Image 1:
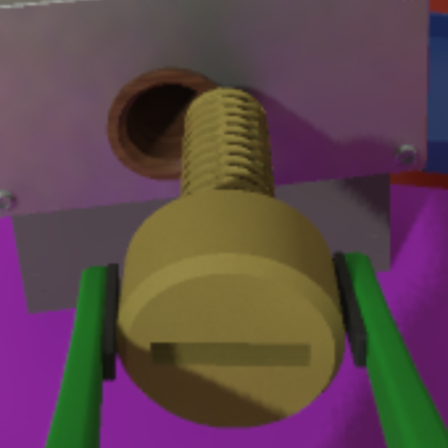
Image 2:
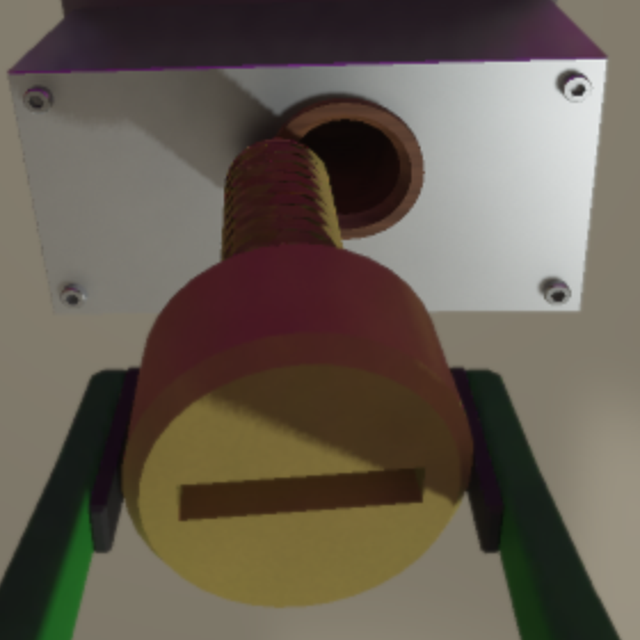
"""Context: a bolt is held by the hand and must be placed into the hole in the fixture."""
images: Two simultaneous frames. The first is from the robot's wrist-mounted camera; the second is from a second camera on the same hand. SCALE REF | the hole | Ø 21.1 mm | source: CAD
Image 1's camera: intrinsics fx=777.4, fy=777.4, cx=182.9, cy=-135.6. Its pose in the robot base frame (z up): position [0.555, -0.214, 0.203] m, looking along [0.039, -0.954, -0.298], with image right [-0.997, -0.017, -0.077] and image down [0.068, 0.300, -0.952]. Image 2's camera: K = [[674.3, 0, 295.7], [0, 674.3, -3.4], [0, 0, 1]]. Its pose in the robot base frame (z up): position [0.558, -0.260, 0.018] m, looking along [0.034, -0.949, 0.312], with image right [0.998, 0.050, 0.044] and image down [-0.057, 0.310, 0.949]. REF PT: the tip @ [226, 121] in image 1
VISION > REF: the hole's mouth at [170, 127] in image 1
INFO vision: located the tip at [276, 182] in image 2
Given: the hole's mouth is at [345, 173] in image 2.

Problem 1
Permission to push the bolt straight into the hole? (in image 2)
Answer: Not yet. Tilt the bolt's rear end 6° left, pivoting on its tip. Move the bolt 13.1 mm right and 1.7 mm towards the camera. Then guide it straight in.
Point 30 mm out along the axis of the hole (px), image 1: [178, 220]
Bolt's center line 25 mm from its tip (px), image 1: [227, 199]
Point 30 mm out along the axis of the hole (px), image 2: [351, 288]
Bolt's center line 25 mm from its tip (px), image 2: [283, 271]
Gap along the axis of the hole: 1.2 mm
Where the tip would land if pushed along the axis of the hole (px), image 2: [276, 179]
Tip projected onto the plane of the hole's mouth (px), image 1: [225, 118]
